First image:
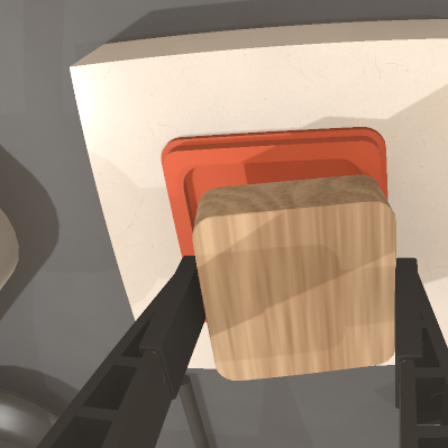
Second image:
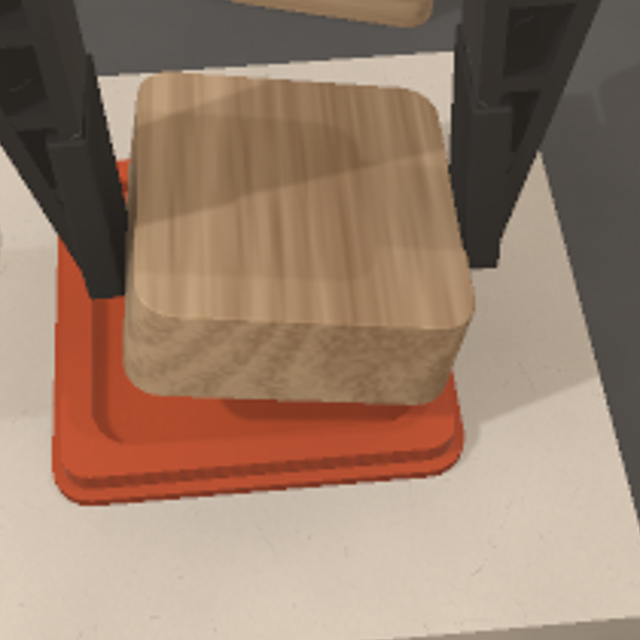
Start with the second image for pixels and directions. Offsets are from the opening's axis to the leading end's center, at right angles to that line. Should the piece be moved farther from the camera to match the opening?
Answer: Yes
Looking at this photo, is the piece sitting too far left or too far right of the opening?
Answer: It's sitting too far right.
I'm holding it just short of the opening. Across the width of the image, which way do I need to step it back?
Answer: To the left.
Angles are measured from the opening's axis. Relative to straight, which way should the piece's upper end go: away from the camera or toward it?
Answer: Its upper end should go toward the camera.
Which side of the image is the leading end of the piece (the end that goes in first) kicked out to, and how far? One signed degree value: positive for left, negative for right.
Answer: 9.8°
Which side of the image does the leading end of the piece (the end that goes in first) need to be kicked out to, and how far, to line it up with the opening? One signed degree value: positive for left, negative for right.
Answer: -9.8°
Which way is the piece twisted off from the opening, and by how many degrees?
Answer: Clockwise, 1.6°
